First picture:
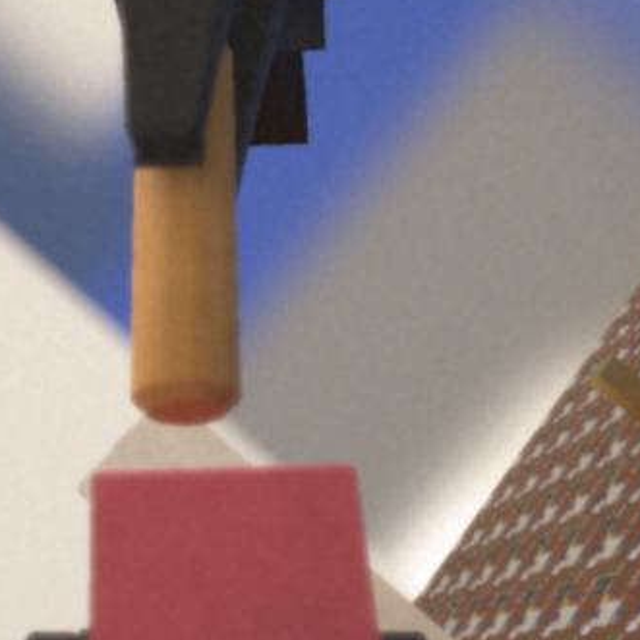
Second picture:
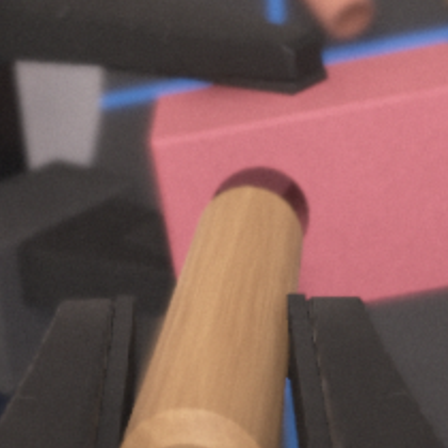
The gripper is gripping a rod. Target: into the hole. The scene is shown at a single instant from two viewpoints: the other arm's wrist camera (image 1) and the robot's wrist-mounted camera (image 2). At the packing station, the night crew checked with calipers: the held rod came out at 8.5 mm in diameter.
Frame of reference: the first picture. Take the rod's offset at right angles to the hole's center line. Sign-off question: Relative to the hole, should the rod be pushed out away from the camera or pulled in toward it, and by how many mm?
Out away from the camera, 1 mm
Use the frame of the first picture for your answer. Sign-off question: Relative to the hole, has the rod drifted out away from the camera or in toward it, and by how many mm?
In toward the camera, 1 mm
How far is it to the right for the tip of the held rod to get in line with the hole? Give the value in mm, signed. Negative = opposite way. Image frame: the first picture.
1
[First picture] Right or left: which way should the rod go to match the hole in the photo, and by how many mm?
Right, 1 mm
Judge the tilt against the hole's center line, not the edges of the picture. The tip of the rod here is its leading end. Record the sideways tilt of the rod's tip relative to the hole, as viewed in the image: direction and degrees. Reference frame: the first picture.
Left, 2°
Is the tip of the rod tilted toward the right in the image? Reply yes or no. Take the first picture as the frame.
no
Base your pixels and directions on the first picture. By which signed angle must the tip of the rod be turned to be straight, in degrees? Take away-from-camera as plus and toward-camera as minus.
-8°
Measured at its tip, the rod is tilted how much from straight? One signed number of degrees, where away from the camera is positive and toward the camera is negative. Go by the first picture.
+8°
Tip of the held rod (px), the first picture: (186, 413)
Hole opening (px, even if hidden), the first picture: (207, 509)
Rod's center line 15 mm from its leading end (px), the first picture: (185, 239)
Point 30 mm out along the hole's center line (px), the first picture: (190, 185)
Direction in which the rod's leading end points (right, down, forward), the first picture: [0.02, 0.89, -0.45]
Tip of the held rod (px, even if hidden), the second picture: (251, 232)
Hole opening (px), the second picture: (259, 216)
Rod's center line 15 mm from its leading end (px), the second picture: (230, 320)
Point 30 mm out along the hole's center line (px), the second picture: (281, 379)
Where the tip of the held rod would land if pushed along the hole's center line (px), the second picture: (247, 203)
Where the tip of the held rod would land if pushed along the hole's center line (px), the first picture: (190, 505)
